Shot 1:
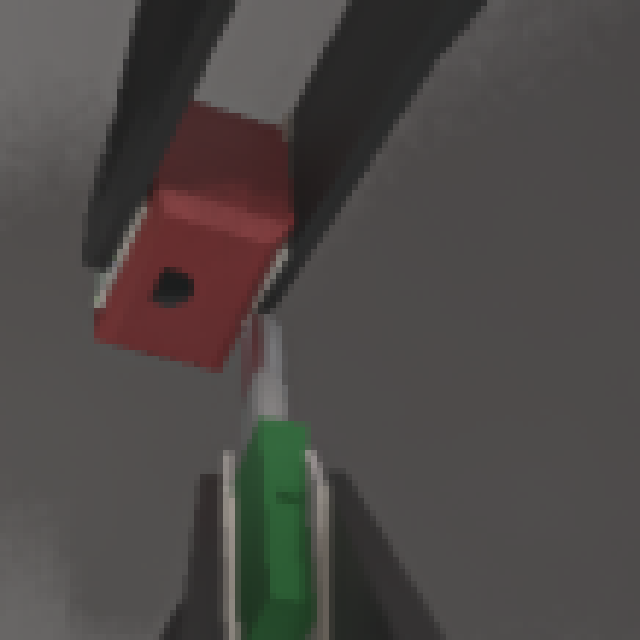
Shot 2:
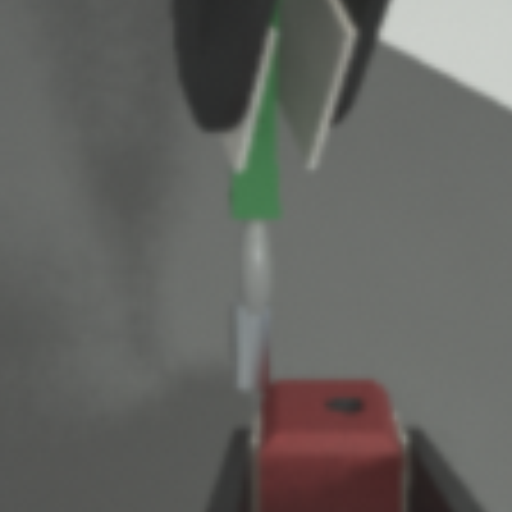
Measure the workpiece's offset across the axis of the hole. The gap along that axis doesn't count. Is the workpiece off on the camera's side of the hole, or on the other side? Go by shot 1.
the other side

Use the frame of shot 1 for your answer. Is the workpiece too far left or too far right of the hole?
right

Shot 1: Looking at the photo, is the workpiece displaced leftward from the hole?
No

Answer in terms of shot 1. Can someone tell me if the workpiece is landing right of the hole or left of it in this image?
It's landing right of it.
